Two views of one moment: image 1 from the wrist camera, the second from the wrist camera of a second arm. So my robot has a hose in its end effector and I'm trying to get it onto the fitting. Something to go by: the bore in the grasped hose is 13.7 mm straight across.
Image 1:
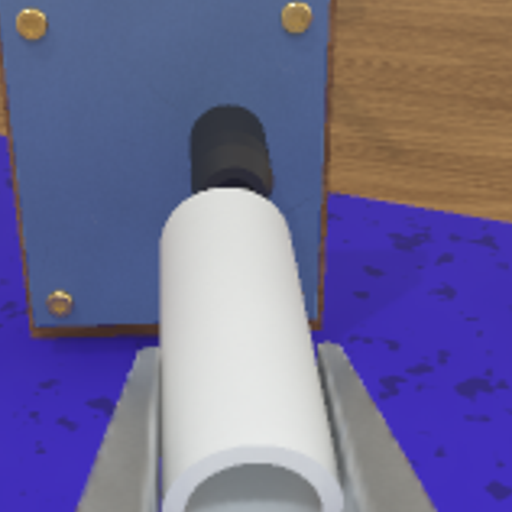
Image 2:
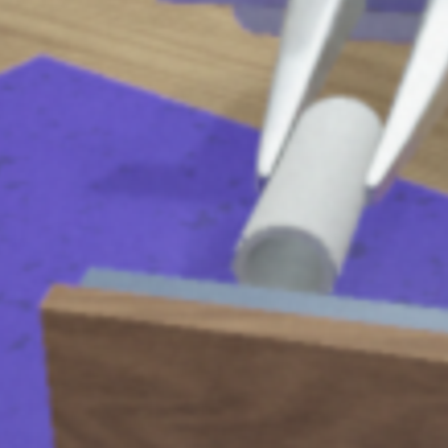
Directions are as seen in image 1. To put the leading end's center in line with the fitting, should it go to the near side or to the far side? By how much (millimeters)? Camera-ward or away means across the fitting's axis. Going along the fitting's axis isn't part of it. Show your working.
Image 1: leading end at (225, 245), fitting at (233, 198)
Image 2: leading end at (283, 270), fitting at (243, 342)
Let g be the gap along the axis, d the offset away from image 1's camera, and s the offset to the right in image 1
s ≈ -1.9 mm
In image 1 it looks 6.3 mm out along the axis: 0.41 g + 0.91 d + 0.01 s = 6.3
In image 2 it looks 14.0 mm out along the axis: 0.6 g - 0.78 d - 0.18 s = 14.0
Solving: g = 20.0 mm, d = -2.1 mm
=> 2.1 mm to the far side
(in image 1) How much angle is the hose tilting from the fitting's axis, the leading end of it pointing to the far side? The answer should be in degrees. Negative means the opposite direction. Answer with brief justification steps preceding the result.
Leading end at (225, 245)
50 mm back along its center line: (249, 484)
If it were straight, that would be at (244, 468)
The difference has a component of 16.4 px to the far side
At about 7.8 px/mm, that's 16.4 / 7.8 = 2.1 mm
Its rear end leans asin(2.1 / 50) = 2° that way, so its leading end points to the near side
=> -2
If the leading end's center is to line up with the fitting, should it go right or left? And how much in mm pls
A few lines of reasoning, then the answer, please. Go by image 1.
Leading end at (225, 245), fitting at (233, 198)
Gap along the axis ≈ 20.1 mm
Pushed straight on, it lands at (220, 187)
Its miss has a component of 12.5 px left
Scale that way ≈ 6.46 px/mm
Offset = 12.5 / 6.46 = 1.9 mm
=> 1.9 mm right
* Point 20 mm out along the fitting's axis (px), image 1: (240, 257)
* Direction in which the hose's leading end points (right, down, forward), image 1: [-0.04, -0.56, 0.83]
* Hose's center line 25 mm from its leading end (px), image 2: (310, 206)
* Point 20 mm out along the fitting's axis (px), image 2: (271, 279)
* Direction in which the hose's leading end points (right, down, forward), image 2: [-0.36, 0.60, -0.72]
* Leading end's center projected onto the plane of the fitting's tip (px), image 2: (256, 334)
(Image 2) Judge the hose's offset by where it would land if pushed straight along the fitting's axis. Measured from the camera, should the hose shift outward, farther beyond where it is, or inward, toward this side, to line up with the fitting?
Outward
